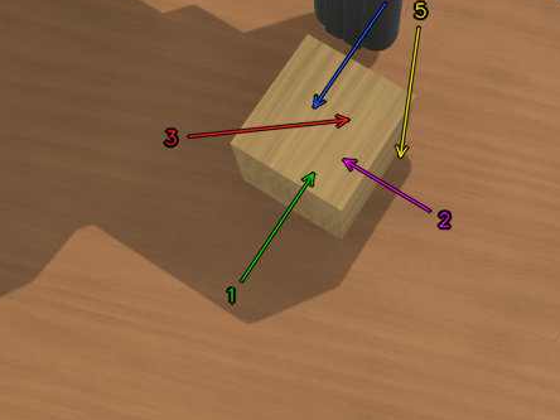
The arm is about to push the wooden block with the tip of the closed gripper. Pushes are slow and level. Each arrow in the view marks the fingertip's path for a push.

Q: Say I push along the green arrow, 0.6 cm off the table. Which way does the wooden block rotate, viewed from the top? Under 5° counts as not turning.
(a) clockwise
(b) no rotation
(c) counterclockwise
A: b
